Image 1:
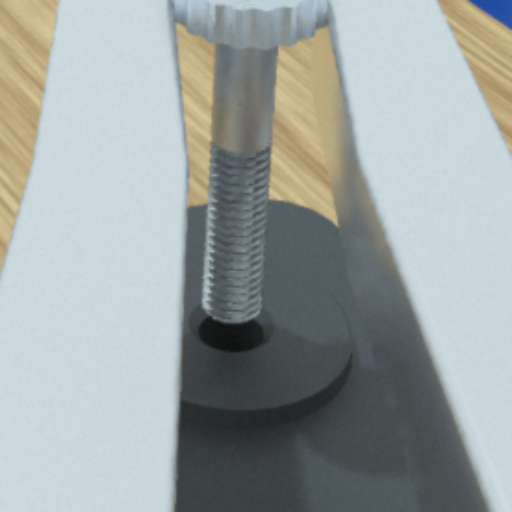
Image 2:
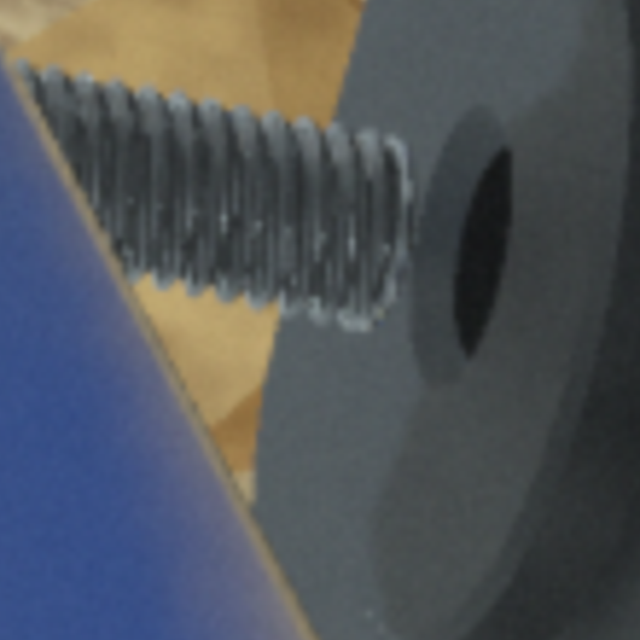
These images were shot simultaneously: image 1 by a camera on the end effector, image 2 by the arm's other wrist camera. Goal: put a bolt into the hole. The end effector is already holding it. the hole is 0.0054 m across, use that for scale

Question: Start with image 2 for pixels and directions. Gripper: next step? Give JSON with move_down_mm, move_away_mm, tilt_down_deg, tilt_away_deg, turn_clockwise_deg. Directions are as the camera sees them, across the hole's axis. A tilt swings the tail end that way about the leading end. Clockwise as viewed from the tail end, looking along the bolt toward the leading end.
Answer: {"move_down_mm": -0.1, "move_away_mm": 0.0, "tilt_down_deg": 0, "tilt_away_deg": 0, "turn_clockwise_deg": 0}
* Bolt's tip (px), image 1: (231, 305)
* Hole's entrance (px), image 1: (231, 324)
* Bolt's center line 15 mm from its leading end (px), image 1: (240, 150)
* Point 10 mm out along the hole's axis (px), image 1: (237, 222)
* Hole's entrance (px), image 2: (459, 246)
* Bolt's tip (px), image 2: (385, 235)
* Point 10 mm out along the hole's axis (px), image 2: (66, 165)
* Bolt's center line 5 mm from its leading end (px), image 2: (188, 194)
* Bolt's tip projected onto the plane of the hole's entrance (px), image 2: (459, 250)
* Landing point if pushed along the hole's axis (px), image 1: (230, 324)
